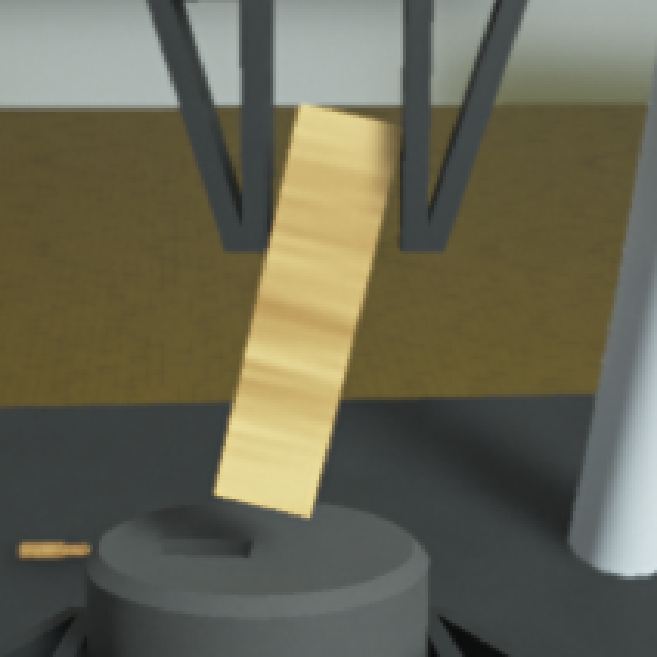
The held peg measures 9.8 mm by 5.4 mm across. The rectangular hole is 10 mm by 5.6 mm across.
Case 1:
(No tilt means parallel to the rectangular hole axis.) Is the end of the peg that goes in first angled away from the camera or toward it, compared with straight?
away
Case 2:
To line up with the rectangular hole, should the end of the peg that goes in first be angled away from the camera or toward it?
toward
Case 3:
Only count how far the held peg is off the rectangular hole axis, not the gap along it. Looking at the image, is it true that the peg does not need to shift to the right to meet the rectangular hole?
Yes
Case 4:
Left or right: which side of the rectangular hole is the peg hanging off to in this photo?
right
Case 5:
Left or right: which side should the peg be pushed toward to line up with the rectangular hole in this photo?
left
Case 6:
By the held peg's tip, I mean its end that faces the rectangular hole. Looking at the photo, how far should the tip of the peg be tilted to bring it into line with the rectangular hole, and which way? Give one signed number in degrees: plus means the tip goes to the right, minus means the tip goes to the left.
13°
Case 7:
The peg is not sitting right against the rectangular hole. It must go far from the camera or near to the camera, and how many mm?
Far from the camera, by 3 mm.
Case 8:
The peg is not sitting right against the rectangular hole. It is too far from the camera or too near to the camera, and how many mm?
Too near to the camera, by 3 mm.
